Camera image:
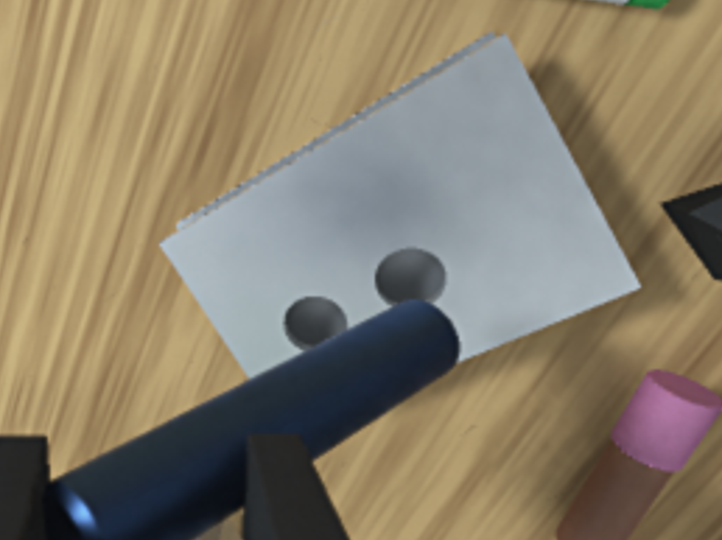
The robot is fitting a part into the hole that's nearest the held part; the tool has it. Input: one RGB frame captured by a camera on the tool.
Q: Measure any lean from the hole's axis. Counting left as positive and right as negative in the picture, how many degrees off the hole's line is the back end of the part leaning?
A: 33.8°
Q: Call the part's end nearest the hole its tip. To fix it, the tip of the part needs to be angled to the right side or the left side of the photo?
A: It needs to be angled to the left side.
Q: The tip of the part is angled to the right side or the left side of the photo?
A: It is angled to the right side.
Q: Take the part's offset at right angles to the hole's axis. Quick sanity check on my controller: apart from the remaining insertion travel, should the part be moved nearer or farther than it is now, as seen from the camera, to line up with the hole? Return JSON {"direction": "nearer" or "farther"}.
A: {"direction": "farther"}
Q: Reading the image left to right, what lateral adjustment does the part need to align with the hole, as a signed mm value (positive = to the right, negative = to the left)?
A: -1.5 mm
